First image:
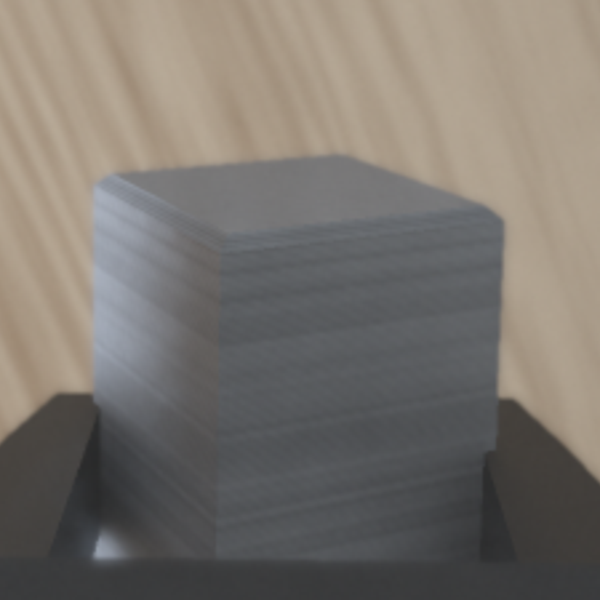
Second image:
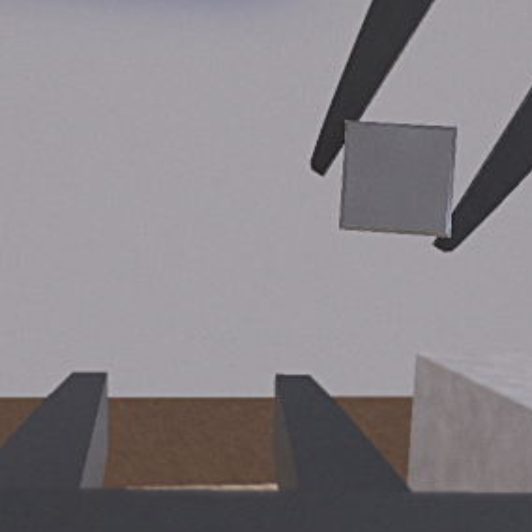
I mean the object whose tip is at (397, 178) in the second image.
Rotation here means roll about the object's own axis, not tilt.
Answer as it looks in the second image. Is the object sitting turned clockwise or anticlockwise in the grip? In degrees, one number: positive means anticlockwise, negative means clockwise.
28
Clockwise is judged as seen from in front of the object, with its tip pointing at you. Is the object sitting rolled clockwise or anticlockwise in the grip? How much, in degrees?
28° anticlockwise
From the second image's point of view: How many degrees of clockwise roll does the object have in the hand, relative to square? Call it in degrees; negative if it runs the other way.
-28
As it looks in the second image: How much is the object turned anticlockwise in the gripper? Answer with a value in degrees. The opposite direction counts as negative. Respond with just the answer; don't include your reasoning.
28
